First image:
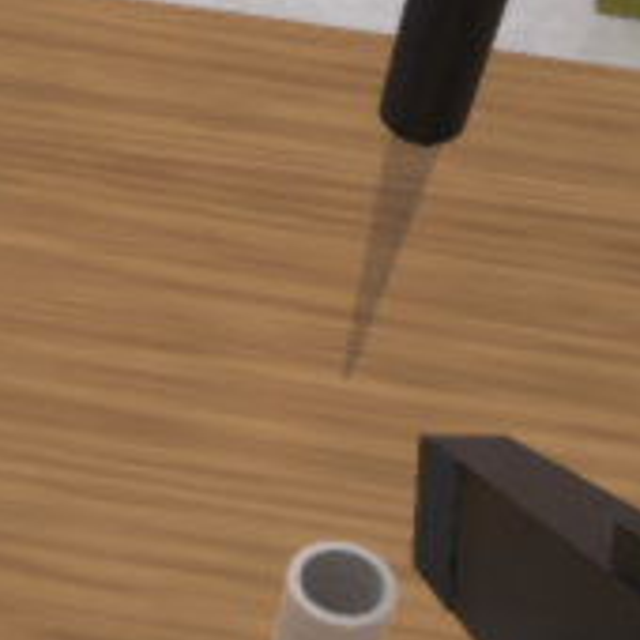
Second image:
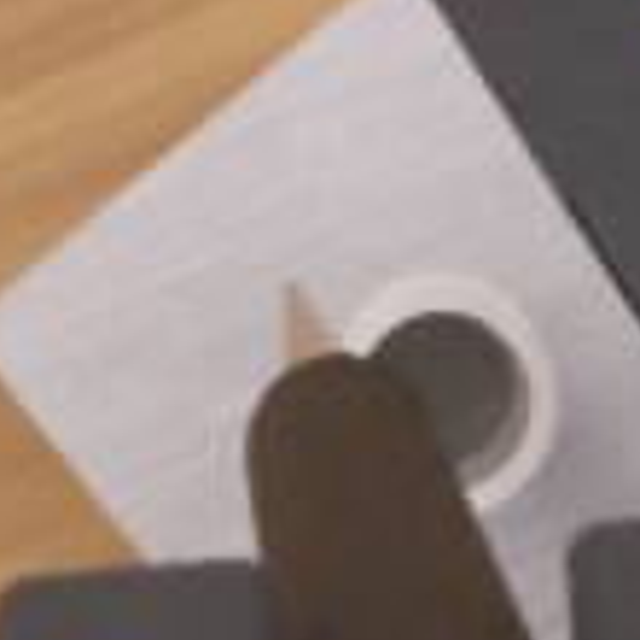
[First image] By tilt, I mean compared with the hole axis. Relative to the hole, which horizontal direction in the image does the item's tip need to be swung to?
Right

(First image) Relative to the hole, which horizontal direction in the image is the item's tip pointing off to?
Left

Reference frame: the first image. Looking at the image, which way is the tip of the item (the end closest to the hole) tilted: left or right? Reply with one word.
left

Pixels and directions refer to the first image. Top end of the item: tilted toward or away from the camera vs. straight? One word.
toward

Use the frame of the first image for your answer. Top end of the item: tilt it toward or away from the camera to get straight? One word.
away

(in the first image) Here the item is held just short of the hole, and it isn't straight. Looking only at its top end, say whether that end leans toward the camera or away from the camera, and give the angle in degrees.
Toward the camera, 12°

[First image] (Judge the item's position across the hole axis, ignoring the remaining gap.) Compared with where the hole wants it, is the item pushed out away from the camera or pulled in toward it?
Pushed out

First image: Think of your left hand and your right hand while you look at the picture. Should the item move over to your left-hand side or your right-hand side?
It should move over to the right-hand side.

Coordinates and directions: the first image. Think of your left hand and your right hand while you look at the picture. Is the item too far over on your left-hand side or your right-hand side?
It's too far over on the left-hand side.
